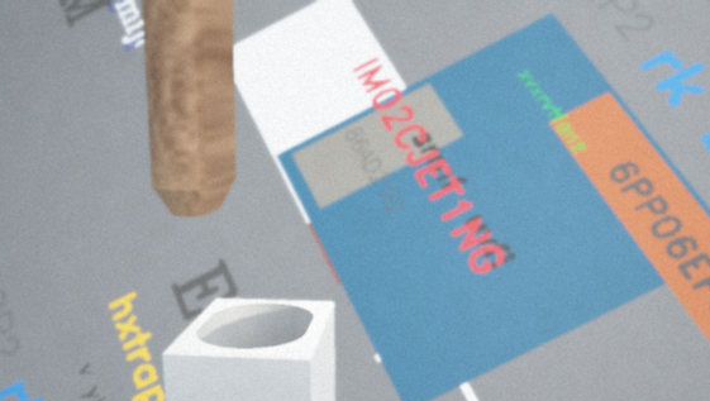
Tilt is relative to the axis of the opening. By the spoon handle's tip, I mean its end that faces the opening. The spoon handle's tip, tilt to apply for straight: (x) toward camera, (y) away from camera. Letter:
x

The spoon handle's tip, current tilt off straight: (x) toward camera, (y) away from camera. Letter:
y

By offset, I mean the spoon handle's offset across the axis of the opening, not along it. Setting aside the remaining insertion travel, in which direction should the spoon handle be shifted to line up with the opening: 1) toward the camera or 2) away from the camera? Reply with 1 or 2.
2

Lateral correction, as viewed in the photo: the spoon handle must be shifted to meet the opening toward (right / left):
Right

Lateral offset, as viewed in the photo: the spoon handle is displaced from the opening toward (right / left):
Left
